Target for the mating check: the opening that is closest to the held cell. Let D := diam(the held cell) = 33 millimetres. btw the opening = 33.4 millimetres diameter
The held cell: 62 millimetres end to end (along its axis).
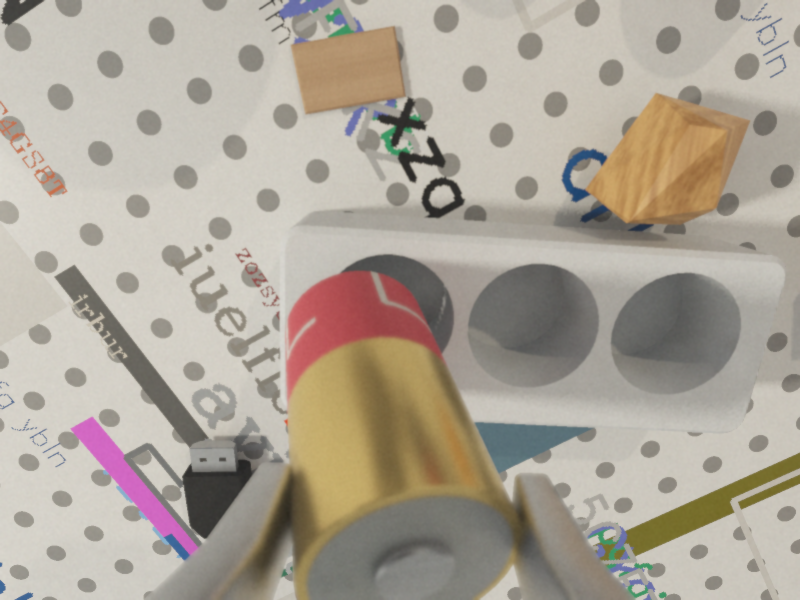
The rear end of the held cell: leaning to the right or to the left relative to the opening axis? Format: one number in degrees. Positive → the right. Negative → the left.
13

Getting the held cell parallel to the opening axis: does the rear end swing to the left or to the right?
left

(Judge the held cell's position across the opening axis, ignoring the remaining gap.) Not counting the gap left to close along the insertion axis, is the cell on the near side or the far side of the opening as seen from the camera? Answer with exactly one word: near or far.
far

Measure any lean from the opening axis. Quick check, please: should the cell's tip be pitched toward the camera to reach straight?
No

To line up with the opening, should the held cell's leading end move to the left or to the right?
right

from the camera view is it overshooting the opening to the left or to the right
to the left
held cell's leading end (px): (355, 331)
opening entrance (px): (387, 319)
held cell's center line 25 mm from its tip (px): (372, 399)
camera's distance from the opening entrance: 12.8 cm
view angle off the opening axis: 19°
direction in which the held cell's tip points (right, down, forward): [-0.22, -0.50, 0.84]
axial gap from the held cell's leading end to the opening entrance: 0.005 m
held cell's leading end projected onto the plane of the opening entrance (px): (356, 324)
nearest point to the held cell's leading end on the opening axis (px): (387, 326)
